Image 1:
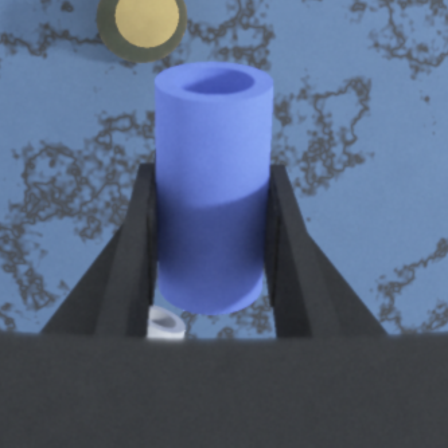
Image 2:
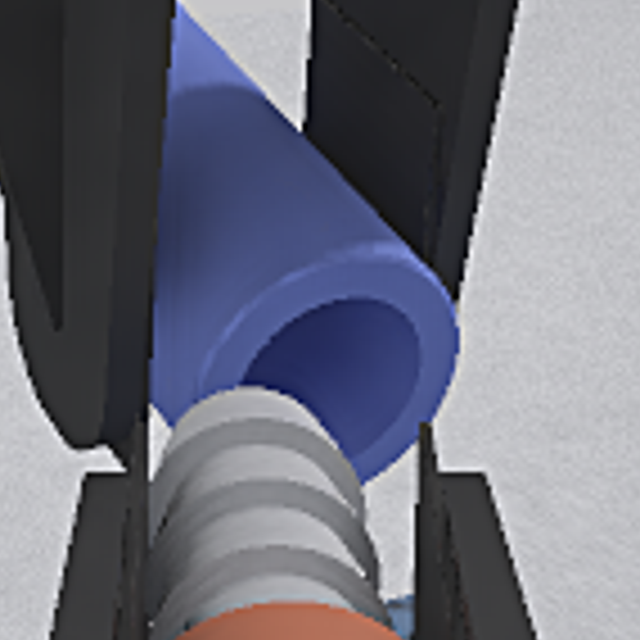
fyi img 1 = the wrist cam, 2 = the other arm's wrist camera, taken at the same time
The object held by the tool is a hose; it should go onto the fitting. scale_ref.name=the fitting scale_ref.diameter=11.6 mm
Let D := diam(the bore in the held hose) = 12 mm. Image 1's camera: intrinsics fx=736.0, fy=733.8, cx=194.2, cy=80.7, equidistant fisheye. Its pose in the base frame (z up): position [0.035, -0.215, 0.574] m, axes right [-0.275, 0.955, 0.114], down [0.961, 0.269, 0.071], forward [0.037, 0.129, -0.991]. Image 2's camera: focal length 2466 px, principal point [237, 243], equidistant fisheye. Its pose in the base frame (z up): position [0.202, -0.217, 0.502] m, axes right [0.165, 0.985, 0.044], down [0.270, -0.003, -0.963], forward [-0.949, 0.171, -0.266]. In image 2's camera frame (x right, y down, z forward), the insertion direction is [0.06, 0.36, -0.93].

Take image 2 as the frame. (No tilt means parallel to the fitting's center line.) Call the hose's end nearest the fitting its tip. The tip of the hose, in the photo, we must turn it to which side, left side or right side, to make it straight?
left

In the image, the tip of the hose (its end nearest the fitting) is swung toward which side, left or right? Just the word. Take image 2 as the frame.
right

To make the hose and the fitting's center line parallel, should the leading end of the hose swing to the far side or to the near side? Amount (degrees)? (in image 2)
16 degrees to the near side

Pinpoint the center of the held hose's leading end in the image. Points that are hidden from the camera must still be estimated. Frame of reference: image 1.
[210, 284]

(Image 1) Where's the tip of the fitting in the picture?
[160, 318]

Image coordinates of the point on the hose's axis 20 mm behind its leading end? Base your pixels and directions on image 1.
[212, 180]

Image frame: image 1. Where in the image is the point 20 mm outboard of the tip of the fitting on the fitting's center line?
[206, 217]

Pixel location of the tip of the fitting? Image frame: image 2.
[246, 465]

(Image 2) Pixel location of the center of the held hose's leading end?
[329, 387]

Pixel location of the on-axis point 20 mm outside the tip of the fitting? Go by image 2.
[227, 321]

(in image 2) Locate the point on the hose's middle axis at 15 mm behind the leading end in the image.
[218, 253]

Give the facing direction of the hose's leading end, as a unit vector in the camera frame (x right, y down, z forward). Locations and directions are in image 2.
[0.43, 0.51, -0.75]

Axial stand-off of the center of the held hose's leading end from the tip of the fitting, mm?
9.2 mm

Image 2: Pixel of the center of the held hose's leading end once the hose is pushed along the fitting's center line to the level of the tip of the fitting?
[344, 458]

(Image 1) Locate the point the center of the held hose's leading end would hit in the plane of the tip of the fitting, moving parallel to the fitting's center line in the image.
[189, 329]
